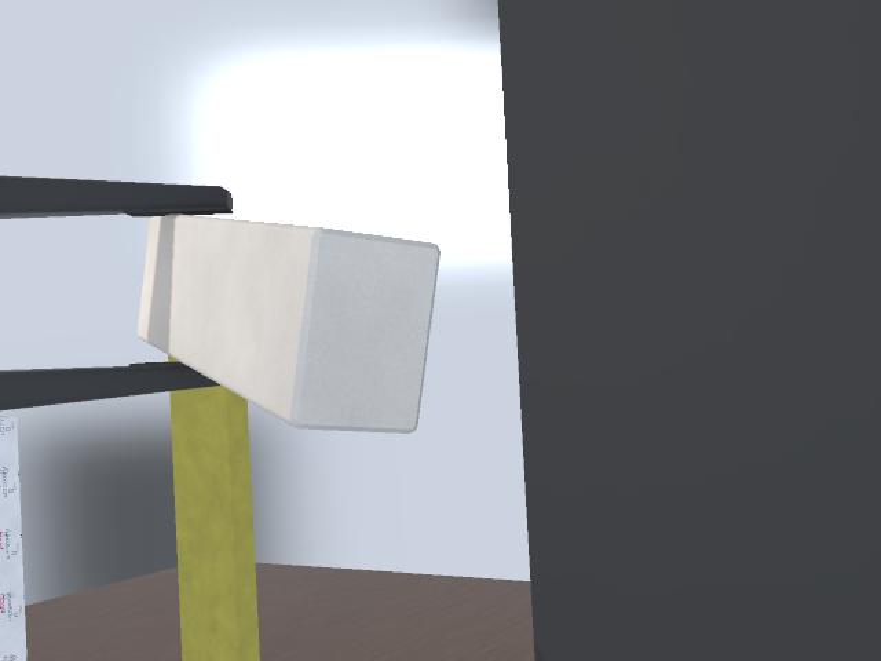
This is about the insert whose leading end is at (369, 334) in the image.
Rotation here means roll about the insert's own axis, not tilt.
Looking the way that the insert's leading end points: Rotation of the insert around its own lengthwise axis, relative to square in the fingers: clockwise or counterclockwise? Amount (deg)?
Counterclockwise, 7 deg
